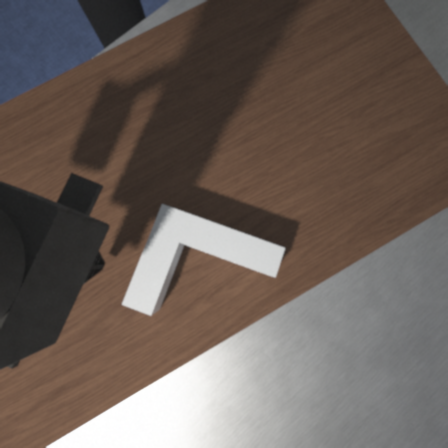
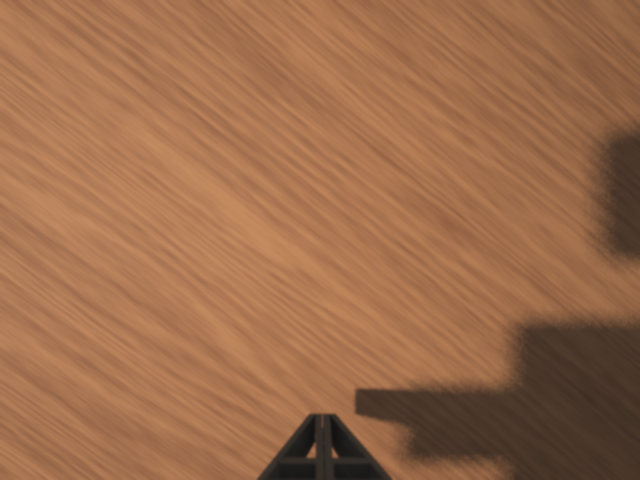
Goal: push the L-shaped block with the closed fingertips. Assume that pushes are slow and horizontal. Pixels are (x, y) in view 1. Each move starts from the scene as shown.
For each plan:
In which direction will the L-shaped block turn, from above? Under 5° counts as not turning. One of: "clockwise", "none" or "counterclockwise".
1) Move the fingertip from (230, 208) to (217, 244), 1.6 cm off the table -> clockwise
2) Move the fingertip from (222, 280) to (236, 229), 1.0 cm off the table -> counterclockwise
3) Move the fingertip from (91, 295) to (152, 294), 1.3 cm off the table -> counterclockwise
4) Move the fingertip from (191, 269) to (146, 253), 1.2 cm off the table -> clockwise
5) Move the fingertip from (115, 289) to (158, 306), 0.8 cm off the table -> counterclockwise
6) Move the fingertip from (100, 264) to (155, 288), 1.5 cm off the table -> counterclockwise
